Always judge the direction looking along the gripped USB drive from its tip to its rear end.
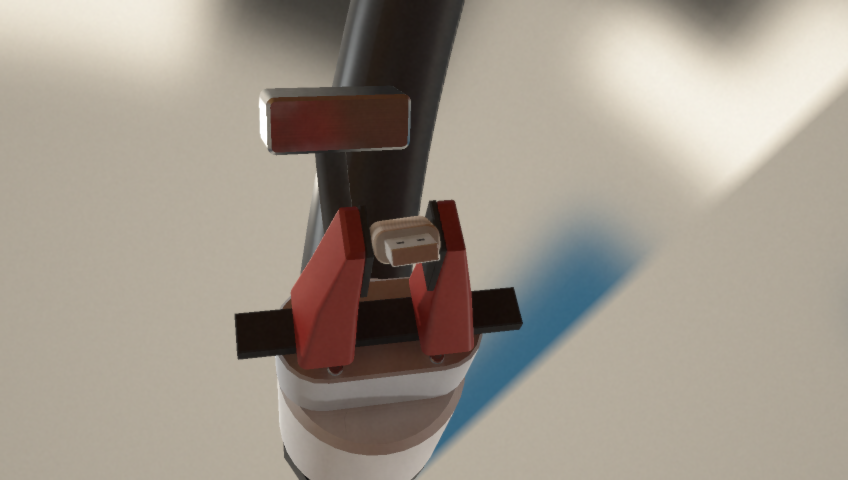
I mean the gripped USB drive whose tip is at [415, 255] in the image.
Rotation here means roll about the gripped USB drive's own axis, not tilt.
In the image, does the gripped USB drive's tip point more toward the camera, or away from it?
Toward
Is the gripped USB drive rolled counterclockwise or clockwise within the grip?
Counterclockwise
